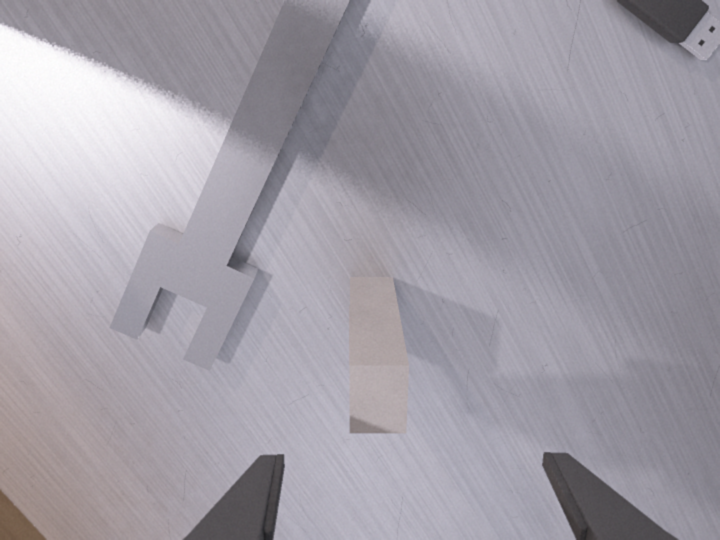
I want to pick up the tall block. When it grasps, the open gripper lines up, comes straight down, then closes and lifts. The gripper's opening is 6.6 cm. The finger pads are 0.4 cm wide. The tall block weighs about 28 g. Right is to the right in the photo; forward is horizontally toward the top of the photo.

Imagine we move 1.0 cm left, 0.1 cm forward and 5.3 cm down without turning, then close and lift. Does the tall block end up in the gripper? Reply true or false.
true

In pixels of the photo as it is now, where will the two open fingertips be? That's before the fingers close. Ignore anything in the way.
(270, 361) and (468, 359)

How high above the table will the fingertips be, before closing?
5.3 cm
